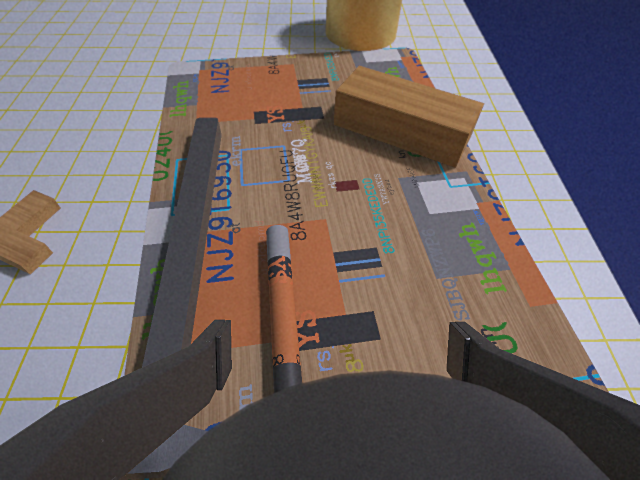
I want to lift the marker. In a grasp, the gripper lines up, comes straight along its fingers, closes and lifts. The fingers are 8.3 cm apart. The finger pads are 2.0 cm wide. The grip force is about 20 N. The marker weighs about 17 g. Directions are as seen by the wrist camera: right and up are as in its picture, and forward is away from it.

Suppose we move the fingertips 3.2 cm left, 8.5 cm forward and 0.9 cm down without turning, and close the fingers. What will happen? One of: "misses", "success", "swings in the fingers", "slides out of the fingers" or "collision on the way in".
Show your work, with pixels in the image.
Open fingertips: (210, 321) and (348, 322)
Their height above the table: 1.5 cm
Way in: clear.
The fingers overlap it by 1.1 cm from their tips.
Width at the pads: 1.5 cm
Once gripped, the pads press on it about 10° from head-on.
Weight: about 17 g
Center of mass: (283, 320)
The pads can hold that.
Answer: success
